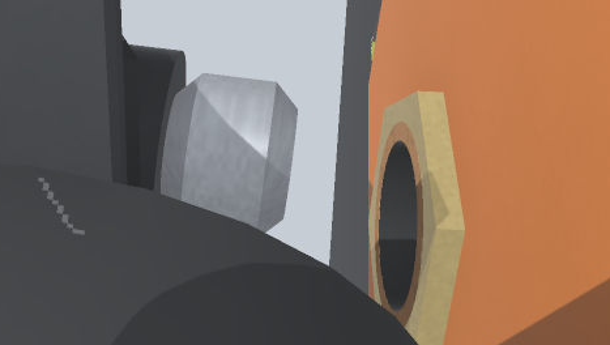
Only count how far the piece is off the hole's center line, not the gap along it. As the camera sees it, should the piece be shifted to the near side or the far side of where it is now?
the near side
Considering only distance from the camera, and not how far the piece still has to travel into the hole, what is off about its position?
It is too far from the camera
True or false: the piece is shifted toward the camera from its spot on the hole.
False
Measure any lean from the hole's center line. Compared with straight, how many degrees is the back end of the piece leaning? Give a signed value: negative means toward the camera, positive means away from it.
+4°
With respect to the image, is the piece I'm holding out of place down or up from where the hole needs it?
up
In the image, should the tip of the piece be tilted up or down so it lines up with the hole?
up
